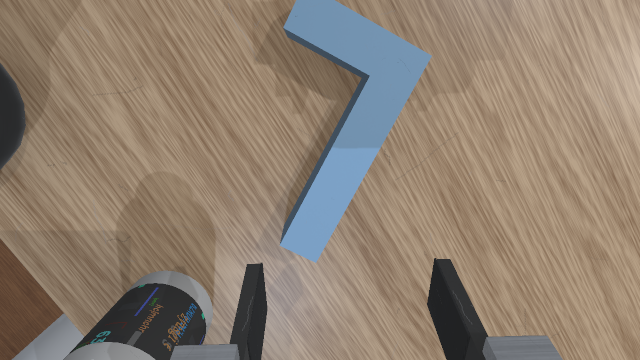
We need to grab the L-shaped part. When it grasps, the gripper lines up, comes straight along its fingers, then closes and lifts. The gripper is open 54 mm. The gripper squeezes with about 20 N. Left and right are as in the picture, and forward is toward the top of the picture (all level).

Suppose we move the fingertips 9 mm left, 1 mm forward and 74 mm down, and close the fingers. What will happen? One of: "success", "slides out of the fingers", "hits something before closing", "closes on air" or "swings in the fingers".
success
